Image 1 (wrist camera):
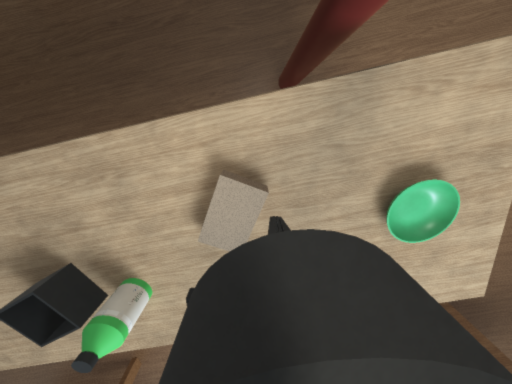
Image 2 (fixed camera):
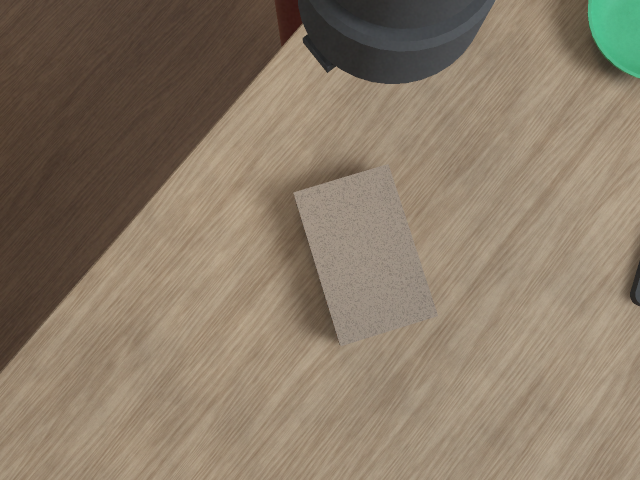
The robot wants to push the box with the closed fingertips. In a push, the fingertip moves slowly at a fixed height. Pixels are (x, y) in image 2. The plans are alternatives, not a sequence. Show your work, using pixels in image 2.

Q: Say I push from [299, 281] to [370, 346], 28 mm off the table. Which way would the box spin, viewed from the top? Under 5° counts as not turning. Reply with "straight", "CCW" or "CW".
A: Center of mass: [363, 255]
Looking along the push, its line passes 52 mm right of the center of mass.
Pushing on the right turns it counterclockwise.
Answer: CCW

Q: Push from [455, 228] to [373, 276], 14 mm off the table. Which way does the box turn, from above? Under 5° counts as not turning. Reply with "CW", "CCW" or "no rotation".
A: Center of mass: [363, 255]
Looking along the push, its line passes 20 mm left of the center of mass.
Pushing on the left turns it clockwise.
Answer: CW

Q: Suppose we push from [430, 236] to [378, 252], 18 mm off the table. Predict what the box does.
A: Center of mass: [363, 255]
Looking along the push, its line passes 1 mm left of the center of mass.
That leaves almost no lever to turn it.
Answer: It slides along with almost no turn.
